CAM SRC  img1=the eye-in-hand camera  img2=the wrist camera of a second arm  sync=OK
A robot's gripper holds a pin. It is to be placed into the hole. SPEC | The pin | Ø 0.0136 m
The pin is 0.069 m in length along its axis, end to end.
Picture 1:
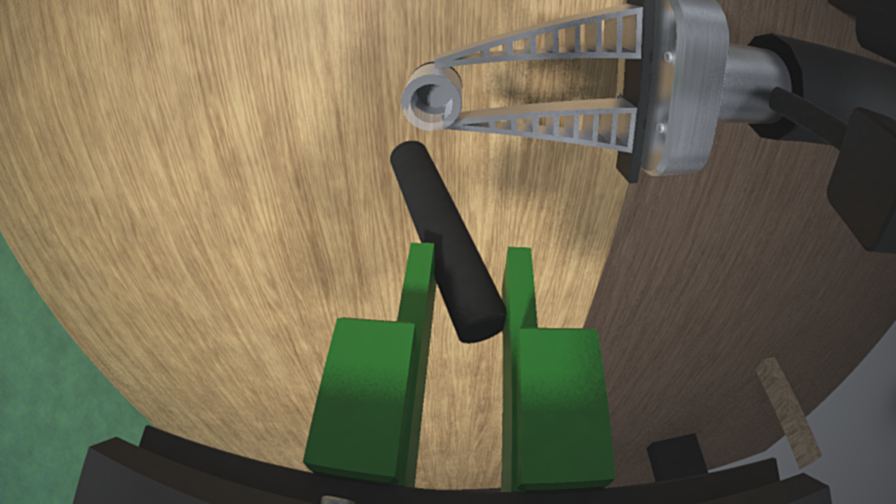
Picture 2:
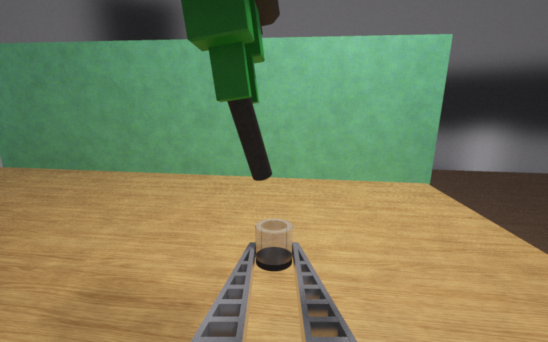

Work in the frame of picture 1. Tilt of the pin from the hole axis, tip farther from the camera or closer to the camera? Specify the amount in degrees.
closer, 6°

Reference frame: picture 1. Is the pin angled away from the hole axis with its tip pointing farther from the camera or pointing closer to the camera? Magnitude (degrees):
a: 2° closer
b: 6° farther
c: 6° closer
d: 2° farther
c

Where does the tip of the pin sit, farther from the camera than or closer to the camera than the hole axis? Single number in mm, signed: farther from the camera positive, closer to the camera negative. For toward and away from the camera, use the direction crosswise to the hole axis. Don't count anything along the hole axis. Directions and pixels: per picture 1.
10

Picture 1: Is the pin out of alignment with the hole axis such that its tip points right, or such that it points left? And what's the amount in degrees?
left, 23°

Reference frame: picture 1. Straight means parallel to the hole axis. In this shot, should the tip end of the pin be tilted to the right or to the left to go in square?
It should be tilted to the right.
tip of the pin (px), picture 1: (408, 156)
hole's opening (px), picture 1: (431, 103)
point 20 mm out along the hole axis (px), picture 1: (427, 120)
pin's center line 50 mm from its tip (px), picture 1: (457, 267)
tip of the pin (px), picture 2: (262, 175)
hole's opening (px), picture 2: (274, 225)
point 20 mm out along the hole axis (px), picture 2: (274, 196)
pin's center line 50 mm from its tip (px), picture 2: (240, 102)
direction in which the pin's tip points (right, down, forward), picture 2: [0.23, 0.84, 0.49]
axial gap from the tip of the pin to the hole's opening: 33 mm
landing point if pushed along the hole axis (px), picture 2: (262, 221)
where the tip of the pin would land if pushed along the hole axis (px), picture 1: (418, 122)
